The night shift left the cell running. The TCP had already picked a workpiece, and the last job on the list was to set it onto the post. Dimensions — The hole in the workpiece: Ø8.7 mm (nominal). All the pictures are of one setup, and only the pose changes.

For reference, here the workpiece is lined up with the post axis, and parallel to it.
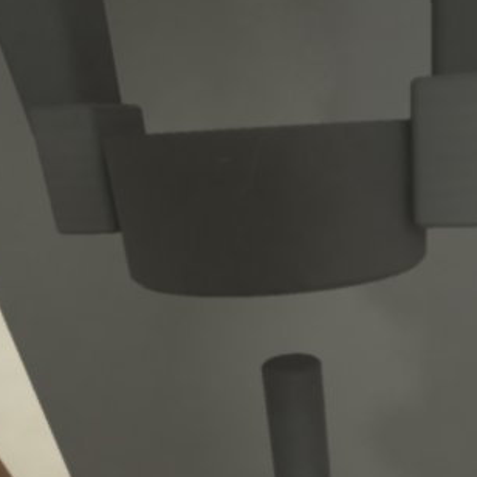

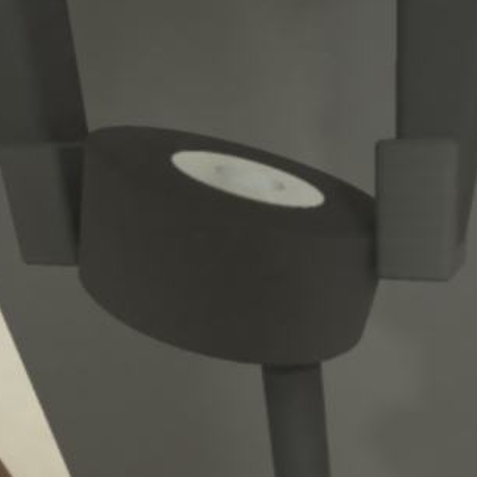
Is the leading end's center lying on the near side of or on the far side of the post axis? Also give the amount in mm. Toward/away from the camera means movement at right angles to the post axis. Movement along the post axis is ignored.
3.1 mm to the far side

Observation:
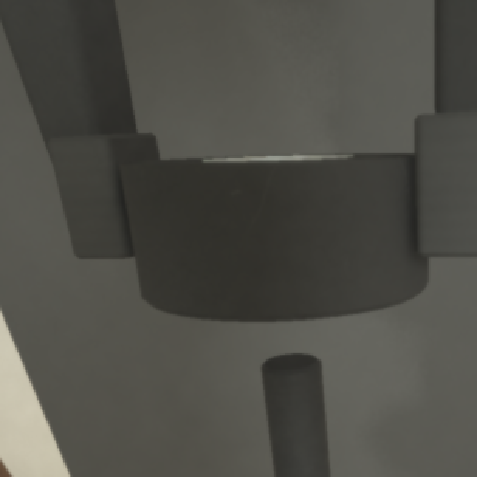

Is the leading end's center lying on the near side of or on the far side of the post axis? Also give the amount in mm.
1.5 mm to the far side
